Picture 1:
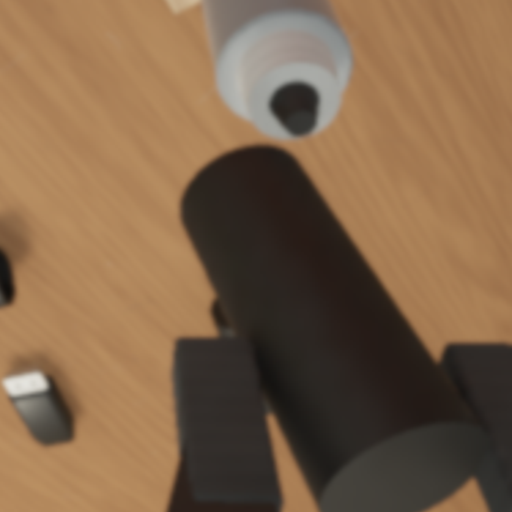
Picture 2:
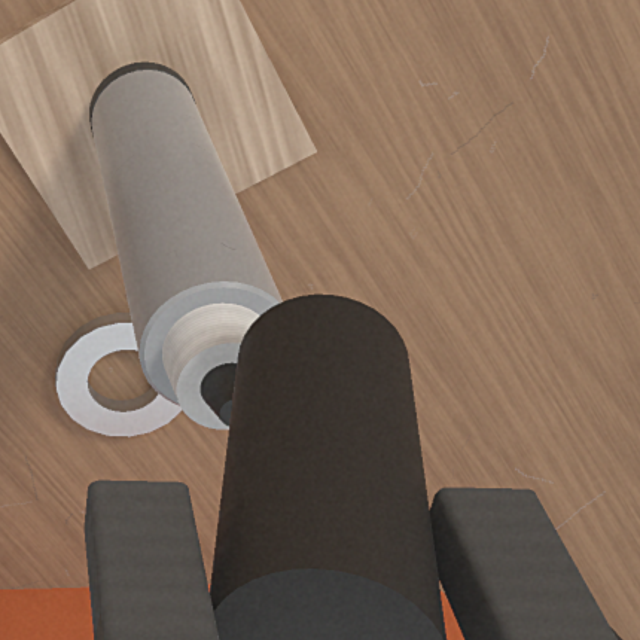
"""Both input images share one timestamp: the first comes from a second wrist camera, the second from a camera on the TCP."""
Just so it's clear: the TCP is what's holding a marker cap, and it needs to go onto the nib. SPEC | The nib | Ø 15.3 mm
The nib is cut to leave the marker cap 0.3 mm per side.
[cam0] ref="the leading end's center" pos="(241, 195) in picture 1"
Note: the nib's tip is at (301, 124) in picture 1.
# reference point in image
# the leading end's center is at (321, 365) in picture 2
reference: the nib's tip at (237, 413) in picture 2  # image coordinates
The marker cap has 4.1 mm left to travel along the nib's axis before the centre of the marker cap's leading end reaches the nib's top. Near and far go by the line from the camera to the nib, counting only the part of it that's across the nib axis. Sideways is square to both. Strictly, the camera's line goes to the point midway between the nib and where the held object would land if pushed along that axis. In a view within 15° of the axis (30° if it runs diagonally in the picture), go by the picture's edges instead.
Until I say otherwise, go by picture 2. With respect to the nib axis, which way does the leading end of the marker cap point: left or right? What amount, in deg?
12.5 degrees right
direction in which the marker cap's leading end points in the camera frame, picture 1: [-0.24, -0.61, 0.76]
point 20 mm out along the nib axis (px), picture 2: (272, 521)

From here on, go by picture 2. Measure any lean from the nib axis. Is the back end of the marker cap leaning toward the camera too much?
Yes
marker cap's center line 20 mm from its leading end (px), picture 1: (298, 294)
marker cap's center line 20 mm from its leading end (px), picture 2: (322, 466)

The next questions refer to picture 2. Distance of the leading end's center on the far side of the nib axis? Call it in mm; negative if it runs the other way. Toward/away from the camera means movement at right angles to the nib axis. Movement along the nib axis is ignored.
-5.9
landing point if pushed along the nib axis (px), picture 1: (237, 178)
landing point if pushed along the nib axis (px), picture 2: (313, 346)
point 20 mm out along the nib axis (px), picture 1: (329, 215)

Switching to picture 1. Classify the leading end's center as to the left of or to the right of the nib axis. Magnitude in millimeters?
10.8 mm left

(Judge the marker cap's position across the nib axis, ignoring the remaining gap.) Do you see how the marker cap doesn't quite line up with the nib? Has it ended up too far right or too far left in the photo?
It's ended up too far left.
